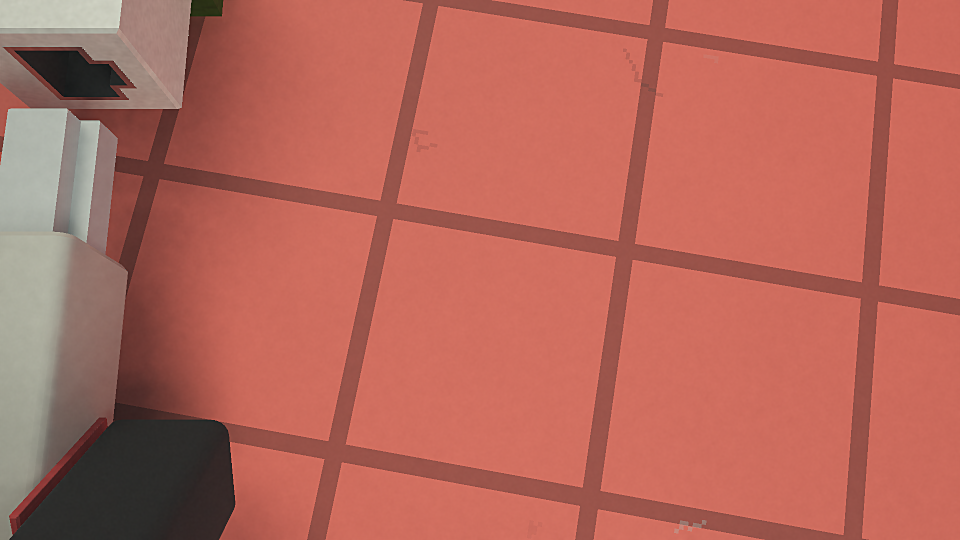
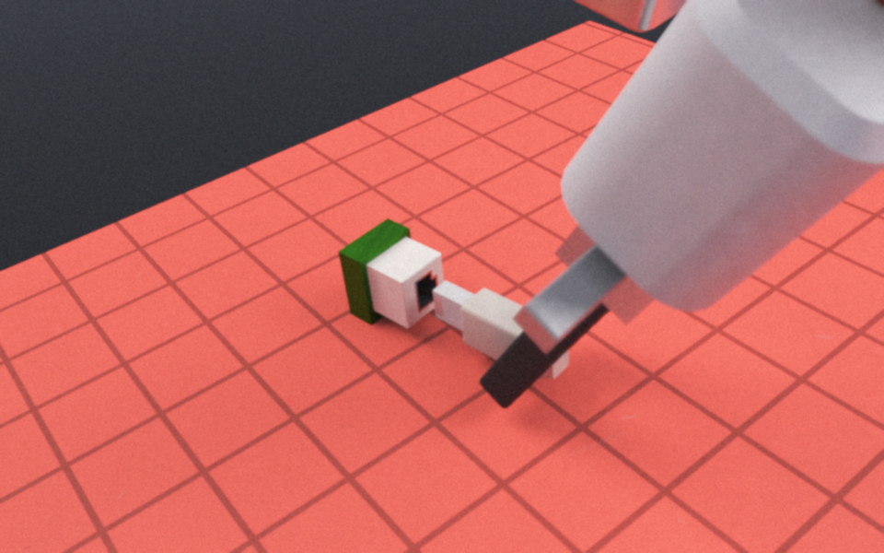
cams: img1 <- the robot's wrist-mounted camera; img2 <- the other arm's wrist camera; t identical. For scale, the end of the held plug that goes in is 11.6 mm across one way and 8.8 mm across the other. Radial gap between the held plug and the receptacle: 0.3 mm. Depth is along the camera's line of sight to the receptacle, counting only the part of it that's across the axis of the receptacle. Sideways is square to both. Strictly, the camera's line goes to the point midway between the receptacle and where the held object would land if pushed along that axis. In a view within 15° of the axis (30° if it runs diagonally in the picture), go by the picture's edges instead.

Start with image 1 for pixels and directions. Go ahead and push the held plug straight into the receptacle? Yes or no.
Yes. It's lined up and straight, so push it straight in.
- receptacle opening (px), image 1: [70, 74]
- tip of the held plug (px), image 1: [62, 128]
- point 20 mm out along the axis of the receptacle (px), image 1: [49, 235]
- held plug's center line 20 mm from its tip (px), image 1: [41, 294]
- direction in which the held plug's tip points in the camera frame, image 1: [0.00, -0.97, 0.24]
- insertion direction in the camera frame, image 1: [0.00, -0.97, 0.24]
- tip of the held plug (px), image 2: [440, 298]
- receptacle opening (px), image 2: [425, 291]
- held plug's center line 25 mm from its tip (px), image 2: [497, 327]
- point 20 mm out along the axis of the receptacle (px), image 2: [469, 313]
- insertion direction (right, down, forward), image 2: [-0.74, -0.36, 0.56]
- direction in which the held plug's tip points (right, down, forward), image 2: [-0.74, -0.36, 0.56]
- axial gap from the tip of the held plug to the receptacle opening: 7.0 mm
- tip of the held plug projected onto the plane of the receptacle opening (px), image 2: [425, 290]
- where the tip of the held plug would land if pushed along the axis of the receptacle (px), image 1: [69, 73]
